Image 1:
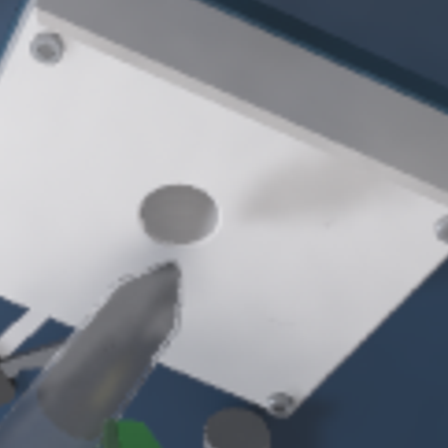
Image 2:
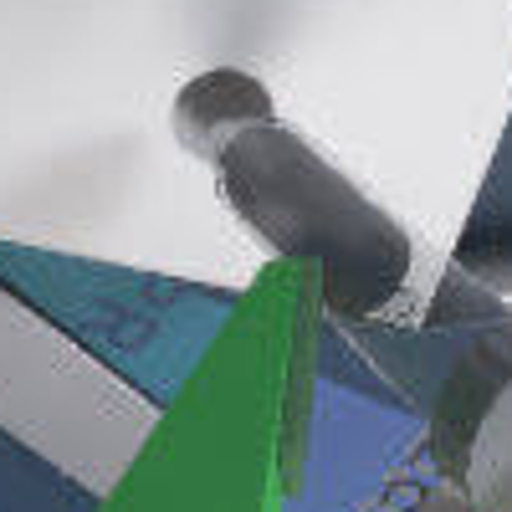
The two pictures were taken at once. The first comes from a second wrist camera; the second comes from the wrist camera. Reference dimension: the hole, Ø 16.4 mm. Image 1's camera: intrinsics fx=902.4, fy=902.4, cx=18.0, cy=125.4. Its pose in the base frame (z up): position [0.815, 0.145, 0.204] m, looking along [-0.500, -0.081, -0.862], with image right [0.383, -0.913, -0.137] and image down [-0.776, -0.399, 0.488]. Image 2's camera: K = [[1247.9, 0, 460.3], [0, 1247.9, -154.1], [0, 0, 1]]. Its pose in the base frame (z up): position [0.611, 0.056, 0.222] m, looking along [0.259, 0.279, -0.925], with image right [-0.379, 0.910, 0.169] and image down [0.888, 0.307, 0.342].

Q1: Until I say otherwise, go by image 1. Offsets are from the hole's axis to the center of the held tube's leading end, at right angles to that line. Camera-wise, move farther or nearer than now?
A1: Nearer
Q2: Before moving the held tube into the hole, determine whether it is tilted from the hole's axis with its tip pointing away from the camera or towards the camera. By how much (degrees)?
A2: away, 3 degrees
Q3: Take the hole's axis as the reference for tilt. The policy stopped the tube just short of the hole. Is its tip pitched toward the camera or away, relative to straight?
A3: Its tip is pitched away from the camera.
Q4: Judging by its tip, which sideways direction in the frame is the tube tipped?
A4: Right
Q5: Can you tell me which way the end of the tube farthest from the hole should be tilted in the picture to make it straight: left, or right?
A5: Right
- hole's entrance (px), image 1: (179, 217)
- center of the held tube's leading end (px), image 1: (175, 267)
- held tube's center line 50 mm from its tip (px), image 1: (46, 439)
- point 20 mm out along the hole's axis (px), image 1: (176, 283)
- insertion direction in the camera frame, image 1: [0.17, -0.56, 0.81]
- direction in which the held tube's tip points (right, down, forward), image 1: [0.55, -0.46, 0.70]
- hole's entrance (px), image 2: (221, 118)
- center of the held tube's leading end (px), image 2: (223, 129)
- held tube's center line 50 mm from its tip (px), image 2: (399, 298)
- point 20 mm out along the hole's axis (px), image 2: (224, 181)
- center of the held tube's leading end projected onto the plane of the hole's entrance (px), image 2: (221, 96)
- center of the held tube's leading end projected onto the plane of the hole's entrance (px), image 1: (177, 230)
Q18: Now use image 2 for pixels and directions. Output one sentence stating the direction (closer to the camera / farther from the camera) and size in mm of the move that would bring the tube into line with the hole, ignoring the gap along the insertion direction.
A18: Move it 3.9 mm farther from the camera.
